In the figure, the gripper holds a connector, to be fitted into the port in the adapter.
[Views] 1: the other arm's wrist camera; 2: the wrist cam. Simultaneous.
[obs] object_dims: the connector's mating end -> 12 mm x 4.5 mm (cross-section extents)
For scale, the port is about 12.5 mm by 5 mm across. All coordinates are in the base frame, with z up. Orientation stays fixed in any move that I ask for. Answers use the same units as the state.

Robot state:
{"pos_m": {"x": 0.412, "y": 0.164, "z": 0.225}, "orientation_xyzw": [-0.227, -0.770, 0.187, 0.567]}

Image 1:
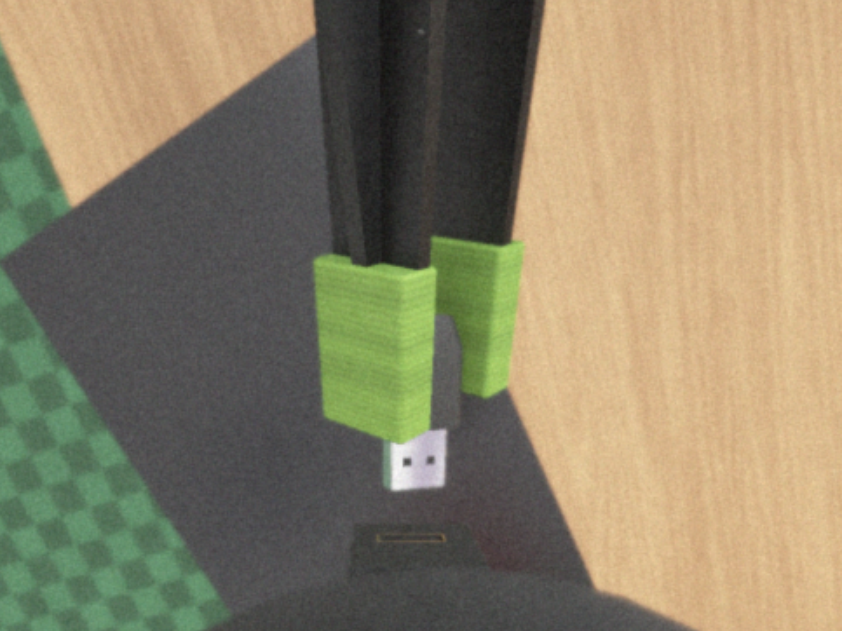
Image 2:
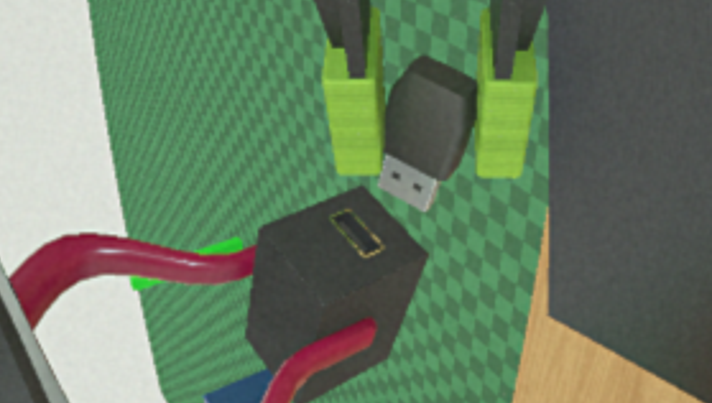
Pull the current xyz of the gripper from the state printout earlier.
{"x": 0.412, "y": 0.164, "z": 0.225}
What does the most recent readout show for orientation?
[-0.227, -0.770, 0.187, 0.567]
